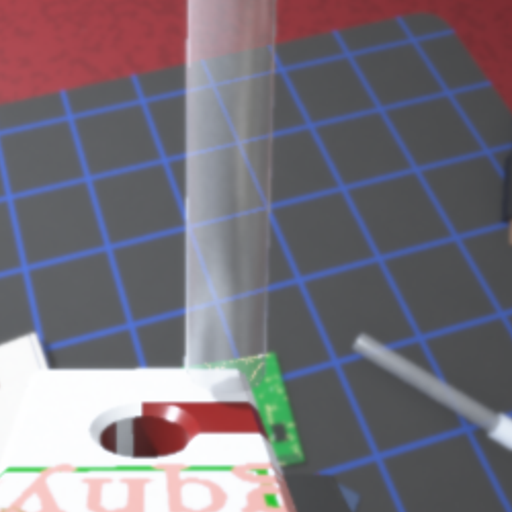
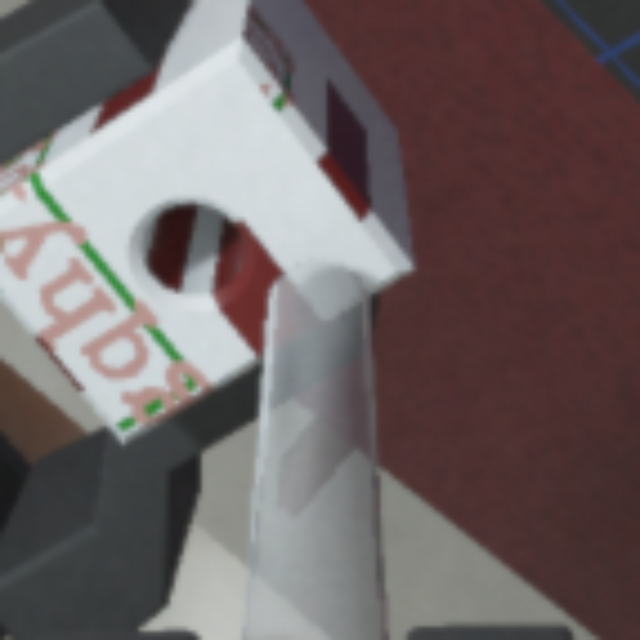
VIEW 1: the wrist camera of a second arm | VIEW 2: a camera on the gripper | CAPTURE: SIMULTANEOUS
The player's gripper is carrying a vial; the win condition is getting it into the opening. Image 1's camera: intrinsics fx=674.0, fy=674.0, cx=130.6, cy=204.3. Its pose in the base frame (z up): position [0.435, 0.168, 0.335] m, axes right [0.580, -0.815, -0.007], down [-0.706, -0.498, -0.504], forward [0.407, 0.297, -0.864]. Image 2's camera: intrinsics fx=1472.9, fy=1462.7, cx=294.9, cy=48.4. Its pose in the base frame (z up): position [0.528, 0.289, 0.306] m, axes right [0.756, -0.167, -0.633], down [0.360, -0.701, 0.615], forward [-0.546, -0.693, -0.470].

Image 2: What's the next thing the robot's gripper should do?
Move the vial 12.7 mm to the left and 2.3 mm toward the viewer. Then guide it straight in.
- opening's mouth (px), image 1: (144, 428)
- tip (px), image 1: (224, 377)
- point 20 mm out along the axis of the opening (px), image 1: (143, 255)
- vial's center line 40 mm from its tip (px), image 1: (230, 44)
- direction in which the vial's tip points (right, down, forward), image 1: [0.01, 0.98, 0.18]
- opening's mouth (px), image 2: (191, 255)
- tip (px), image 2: (319, 300)
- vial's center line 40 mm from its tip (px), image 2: (316, 567)
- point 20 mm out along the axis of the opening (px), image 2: (171, 359)
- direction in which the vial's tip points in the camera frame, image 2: [0.02, -0.31, 0.95]
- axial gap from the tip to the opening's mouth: 2.3 mm
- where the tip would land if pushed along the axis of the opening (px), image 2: (319, 289)
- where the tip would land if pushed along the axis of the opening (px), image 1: (224, 394)
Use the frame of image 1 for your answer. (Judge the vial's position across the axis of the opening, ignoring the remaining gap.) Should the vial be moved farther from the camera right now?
No
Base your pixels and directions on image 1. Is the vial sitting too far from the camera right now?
Yes
